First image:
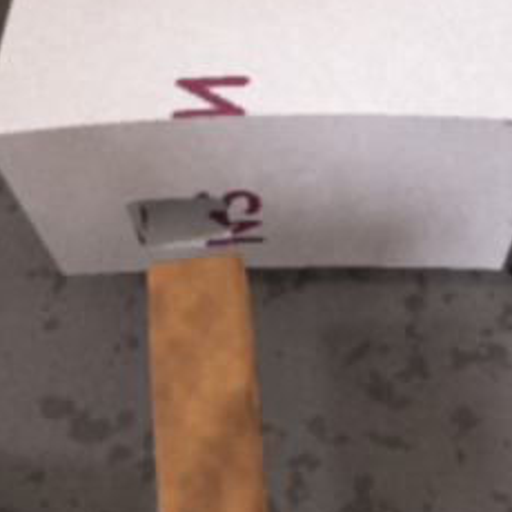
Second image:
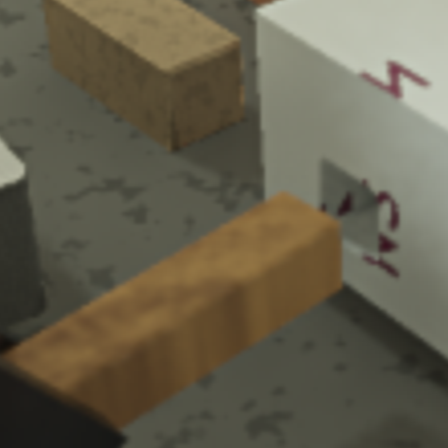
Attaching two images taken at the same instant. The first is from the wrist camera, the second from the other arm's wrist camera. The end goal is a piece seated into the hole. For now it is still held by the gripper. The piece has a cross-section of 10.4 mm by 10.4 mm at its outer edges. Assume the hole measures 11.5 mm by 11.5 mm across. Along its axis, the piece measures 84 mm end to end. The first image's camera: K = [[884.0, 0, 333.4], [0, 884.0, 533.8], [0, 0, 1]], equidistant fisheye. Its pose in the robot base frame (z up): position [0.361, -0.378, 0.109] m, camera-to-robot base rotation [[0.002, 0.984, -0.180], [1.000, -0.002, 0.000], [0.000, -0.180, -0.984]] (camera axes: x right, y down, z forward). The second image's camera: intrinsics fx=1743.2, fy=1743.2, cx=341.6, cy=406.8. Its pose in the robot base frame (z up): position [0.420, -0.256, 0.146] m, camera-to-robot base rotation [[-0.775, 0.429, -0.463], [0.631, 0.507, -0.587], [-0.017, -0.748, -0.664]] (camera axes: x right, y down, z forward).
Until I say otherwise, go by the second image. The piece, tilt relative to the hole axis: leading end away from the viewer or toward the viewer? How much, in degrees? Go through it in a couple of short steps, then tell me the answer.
Leading end at (314, 238)
30 mm back along its center line: (123, 355)
If it were straight, that would be at (107, 339)
The difference has a component of 6.3 px toward the viewer
At about 3.32 px/mm, that's 6.3 / 3.32 = 1.9 mm
Its rear end leans asin(1.9 / 30) = 4° that way, so its leading end points away from the viewer
Answer: 4° away
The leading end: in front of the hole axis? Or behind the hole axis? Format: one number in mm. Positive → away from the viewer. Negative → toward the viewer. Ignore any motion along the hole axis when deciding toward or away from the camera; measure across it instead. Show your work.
The second image: leading end at (314, 238), hole at (348, 211)
The first image: leading end at (199, 276), hole at (180, 223)
Let g be the gap along the axis, d the offset away from the second image's camera, and s the offset downward in the second image
s ≈ 1.1 mm
In the second image it looks 5.1 mm out along the axis: 0.86 g + 0.51 d = 5.1
In the first image it looks 2.5 mm across the axis (right is positive): -0.6 d + 0.8 s = 2.5
Solving: g = 7.5 mm, d = -2.7 mm
Answer: -2.7
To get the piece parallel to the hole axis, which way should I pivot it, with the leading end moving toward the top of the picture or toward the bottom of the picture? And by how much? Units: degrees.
4° down
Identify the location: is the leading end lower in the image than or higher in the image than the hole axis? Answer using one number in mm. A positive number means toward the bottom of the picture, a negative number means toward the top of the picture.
1.1
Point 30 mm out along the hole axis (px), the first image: (166, 470)
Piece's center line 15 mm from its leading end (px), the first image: (206, 400)
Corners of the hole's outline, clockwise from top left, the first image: (122, 201), (224, 196), (234, 245), (142, 249)
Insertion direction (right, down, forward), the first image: [0.00, -0.98, 0.18]
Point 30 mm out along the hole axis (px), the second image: (149, 308)
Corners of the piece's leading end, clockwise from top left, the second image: (285, 191), (340, 222), (342, 285), (289, 253)
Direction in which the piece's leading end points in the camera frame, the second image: [0.71, -0.49, 0.51]
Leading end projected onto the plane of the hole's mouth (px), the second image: (362, 214)
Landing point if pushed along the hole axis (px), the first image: (203, 218)
